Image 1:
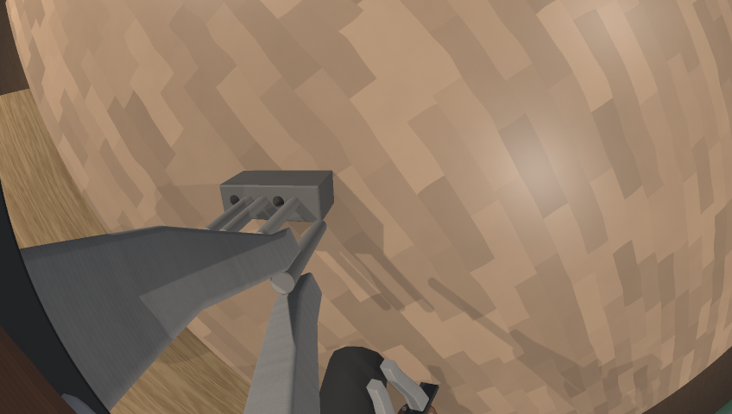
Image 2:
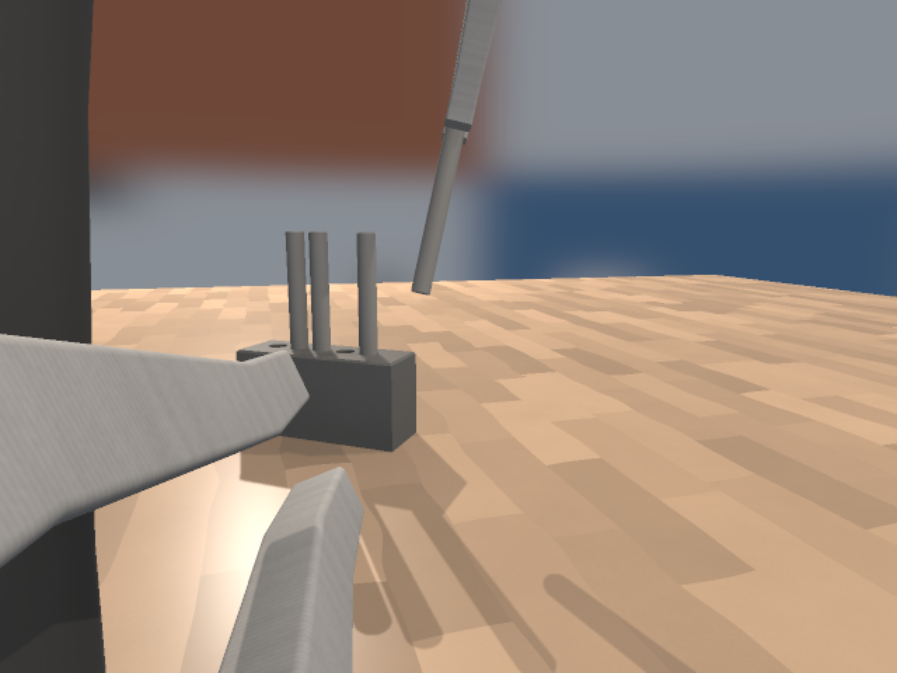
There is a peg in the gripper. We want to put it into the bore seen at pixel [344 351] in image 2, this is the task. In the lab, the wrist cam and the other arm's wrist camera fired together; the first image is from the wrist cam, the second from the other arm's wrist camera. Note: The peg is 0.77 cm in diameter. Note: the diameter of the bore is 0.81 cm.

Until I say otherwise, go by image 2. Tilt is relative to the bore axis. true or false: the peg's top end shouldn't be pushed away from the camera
true
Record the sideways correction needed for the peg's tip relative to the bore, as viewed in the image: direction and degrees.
Right, 13°
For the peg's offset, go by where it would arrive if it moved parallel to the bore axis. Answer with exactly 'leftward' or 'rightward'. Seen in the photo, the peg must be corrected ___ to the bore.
leftward
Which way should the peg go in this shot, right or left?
It should go left.
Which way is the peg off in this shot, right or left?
It's off to the right.
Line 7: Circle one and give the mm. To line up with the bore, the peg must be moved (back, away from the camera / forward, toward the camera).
Back, away from the camera, 18 mm
